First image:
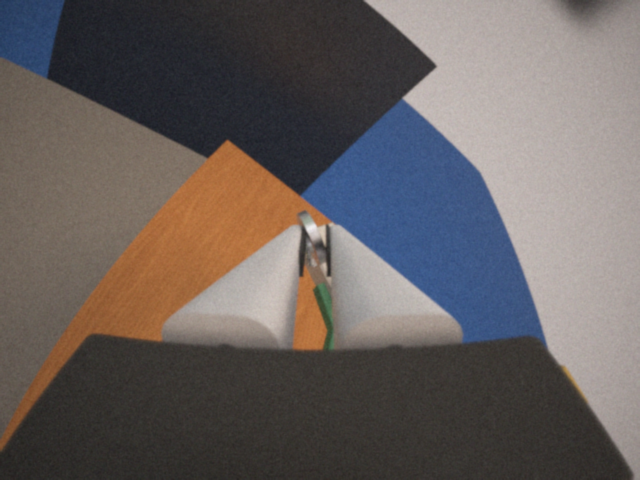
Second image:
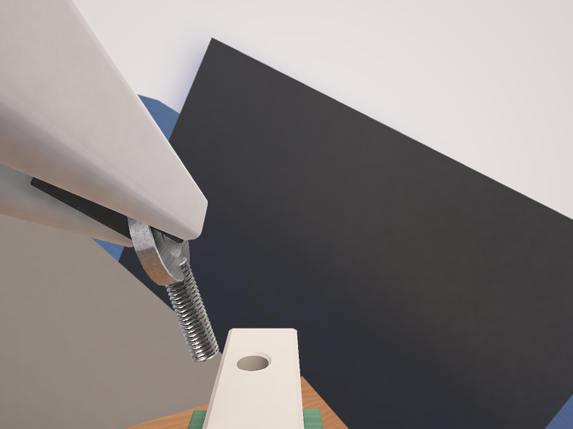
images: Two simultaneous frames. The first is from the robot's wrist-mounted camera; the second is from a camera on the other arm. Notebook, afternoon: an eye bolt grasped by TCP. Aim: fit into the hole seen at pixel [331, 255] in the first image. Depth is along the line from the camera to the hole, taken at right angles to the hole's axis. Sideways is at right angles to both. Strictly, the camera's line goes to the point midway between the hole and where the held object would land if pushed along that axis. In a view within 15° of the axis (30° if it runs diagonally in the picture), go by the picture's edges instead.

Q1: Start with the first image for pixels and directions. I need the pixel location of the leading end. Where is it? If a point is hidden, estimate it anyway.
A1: x=313, y=260
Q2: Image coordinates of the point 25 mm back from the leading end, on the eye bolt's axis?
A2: x=312, y=246
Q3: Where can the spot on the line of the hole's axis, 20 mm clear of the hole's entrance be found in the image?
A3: x=339, y=238
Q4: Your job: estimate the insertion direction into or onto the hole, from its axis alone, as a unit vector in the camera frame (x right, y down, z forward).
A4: [-0.21, 0.51, 0.83]
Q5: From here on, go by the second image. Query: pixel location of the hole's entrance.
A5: x=252, y=360
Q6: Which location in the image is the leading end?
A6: x=205, y=354
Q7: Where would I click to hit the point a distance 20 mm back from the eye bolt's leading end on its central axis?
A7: x=183, y=292
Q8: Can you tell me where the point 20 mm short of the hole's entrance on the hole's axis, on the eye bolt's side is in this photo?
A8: x=252, y=294
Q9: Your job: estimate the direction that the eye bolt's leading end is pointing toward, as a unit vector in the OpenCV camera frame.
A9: [0.26, 0.93, 0.25]
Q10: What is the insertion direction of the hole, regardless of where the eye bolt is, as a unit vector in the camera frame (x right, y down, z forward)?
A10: [-0.01, 0.99, 0.17]
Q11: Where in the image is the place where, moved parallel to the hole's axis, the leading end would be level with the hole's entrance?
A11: x=206, y=361
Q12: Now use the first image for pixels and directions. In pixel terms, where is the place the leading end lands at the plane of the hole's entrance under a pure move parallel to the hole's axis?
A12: x=312, y=262
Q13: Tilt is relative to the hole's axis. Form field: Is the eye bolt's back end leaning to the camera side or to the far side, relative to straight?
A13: The back end leans 15° to the camera side.
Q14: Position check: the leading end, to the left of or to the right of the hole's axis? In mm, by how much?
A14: 8.5 mm left
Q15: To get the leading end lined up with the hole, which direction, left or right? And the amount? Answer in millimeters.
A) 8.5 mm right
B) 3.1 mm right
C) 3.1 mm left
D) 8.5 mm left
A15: A
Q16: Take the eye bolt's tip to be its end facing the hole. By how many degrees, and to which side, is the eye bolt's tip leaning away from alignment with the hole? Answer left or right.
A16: 7 degrees, right
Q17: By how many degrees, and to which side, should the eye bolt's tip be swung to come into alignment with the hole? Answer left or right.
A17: 7 degrees, left
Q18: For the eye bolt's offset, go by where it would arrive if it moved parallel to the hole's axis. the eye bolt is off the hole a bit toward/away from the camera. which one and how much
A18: toward, 10.1 mm
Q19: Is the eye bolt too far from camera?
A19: No
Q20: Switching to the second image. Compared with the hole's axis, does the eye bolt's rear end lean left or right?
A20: left
